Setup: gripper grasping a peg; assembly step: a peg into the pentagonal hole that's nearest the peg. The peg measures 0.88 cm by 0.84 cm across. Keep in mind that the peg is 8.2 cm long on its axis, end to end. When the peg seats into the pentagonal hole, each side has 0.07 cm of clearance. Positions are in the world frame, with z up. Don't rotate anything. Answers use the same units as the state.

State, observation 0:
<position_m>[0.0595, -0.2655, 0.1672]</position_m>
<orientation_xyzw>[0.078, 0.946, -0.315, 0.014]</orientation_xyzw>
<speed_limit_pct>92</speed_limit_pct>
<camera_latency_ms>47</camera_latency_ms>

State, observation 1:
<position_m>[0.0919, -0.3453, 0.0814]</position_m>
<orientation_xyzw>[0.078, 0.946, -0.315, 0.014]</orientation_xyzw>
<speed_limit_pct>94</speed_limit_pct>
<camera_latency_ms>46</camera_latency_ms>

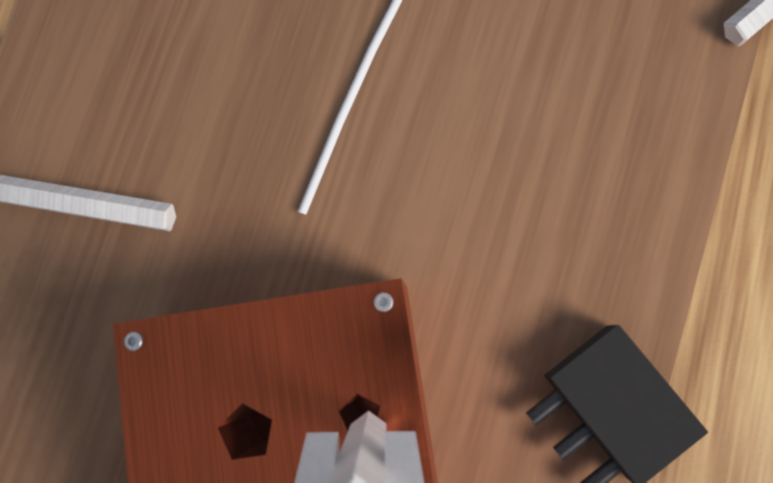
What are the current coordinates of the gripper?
[0.0919, -0.3453, 0.0814]
